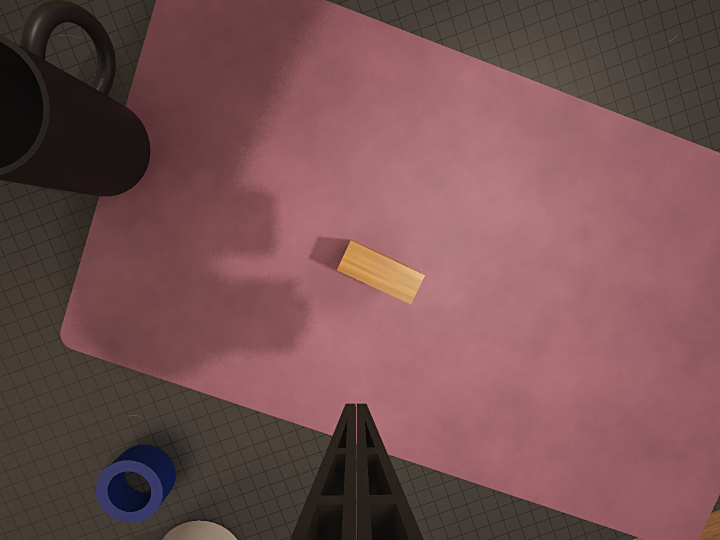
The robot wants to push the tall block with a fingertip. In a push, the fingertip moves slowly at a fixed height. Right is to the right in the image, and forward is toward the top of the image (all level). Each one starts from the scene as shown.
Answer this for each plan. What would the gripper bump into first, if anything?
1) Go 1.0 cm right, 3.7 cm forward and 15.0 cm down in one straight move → The tall block
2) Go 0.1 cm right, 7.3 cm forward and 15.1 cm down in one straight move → The tall block
